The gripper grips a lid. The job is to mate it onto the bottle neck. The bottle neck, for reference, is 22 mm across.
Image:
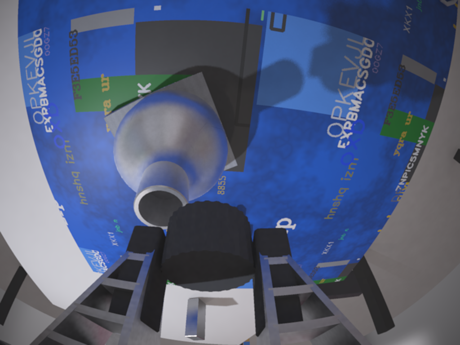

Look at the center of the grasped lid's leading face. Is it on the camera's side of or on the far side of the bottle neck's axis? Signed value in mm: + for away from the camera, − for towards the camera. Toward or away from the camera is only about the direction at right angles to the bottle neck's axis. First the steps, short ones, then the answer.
Leading end at (209, 229), bottle neck at (161, 209)
Gap along the axis ≈ 14.4 mm
Pushed straight on, it lands at (205, 202)
Its miss has a component of 7.8 px towards the camera
Scale that way ≈ 2.05 px/mm
Offset = 7.8 / 2.05 = 3.8 mm
So: -3.8
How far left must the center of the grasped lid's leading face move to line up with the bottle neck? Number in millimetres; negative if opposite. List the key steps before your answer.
Leading end at (209, 229), bottle neck at (161, 209)
Gap along the axis ≈ 14.4 mm
Pushed straight on, it lands at (205, 202)
Its miss has a component of 44.7 px right
Scale that way ≈ 2.61 px/mm
Offset = 44.7 / 2.61 = 17.1 mm
So: 17.1
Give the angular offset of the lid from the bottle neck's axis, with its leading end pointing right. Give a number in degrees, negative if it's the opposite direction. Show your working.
Leading end at (209, 229)
10 mm back along its center line: (208, 255)
If it were straight, that would be at (212, 252)
The difference has a component of 3.5 px left
At about 3.34 px/mm, that's 3.5 / 3.34 = 1.0 mm
Its back end leans asin(1.0 / 10) = 6° that way, so its leading end points right
So: 6
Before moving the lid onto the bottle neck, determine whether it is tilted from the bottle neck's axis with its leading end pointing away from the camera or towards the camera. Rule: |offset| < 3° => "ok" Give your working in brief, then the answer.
Leading end at (209, 229)
10 mm back along its center line: (208, 255)
If it were straight, that would be at (212, 252)
The difference has a component of 3.1 px away from the camera
At about 2.11 px/mm, that's 3.1 / 2.11 = 1.5 mm
Its back end leans asin(1.5 / 10) = 9° that way, so its leading end points towards the camera
So: towards
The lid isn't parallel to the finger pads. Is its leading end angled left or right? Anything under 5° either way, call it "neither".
neither
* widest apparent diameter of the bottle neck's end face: 54 px
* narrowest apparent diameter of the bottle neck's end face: 42 px
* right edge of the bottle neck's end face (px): (188, 210)
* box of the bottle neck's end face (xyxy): [134, 187, 187, 229]
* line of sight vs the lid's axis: 52°
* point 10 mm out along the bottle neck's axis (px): (158, 227)
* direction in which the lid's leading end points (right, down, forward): [-0.04, -0.60, 0.80]
